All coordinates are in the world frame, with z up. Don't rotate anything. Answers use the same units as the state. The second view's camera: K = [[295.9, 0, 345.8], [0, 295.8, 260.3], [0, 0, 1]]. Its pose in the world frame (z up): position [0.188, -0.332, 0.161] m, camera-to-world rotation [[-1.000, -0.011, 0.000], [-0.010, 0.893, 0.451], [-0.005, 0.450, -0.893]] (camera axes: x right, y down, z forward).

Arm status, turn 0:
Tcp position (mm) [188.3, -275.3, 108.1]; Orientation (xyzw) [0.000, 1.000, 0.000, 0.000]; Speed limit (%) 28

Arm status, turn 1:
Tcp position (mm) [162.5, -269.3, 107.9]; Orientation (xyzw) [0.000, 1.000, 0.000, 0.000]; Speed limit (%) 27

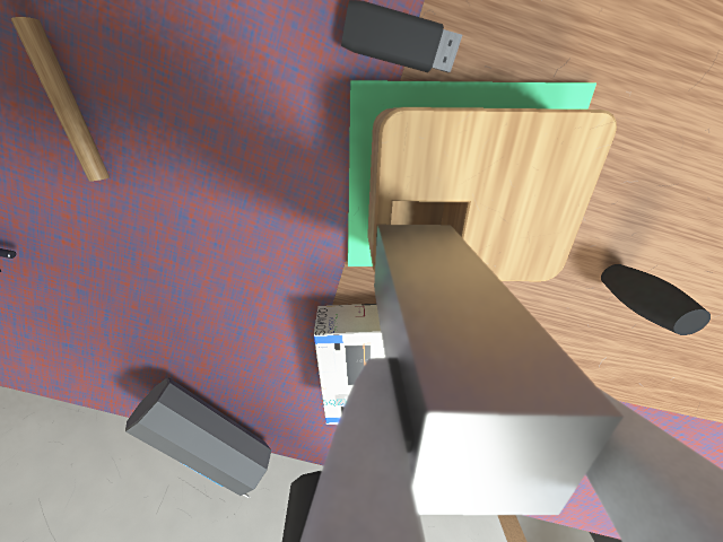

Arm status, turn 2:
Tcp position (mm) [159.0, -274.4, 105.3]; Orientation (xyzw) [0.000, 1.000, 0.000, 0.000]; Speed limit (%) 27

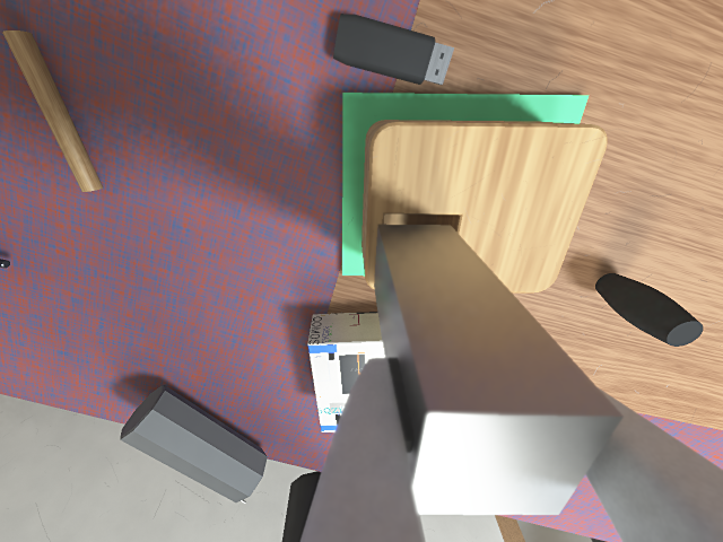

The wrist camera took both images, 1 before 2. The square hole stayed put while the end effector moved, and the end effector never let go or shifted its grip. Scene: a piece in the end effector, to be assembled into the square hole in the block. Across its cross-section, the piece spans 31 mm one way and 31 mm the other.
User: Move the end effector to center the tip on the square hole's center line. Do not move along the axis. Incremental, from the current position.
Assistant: [-3.6, -3.1, 0.0]

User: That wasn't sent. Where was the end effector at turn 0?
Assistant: [188.3, -275.3, 108.1]
